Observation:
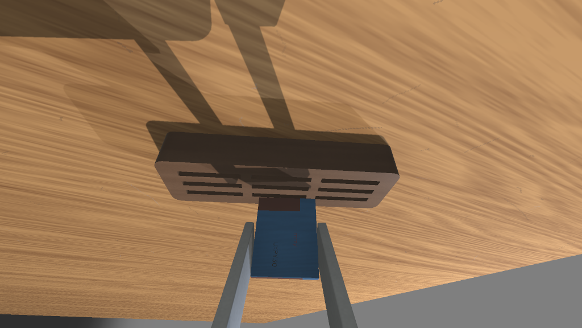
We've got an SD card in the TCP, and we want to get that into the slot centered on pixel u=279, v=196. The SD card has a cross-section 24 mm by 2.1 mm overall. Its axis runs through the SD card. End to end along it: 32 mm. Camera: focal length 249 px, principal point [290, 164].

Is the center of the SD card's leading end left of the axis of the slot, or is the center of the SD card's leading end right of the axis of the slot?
right
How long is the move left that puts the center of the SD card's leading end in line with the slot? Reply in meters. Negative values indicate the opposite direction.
+0.0035
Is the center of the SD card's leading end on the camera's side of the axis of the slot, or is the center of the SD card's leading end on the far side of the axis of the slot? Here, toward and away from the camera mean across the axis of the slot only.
camera's side
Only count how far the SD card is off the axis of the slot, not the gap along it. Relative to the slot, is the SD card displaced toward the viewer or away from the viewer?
Toward the viewer
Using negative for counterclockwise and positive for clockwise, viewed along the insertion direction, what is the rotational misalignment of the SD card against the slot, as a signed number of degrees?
-4°
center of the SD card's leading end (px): [287, 198]
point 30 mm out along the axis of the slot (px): [277, 263]
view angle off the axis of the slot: 61°
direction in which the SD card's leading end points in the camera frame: [0.02, -0.78, 0.62]
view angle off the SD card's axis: 60°
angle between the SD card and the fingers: 37°
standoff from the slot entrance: 0.0048 m
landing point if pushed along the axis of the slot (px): [287, 189]
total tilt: 2°
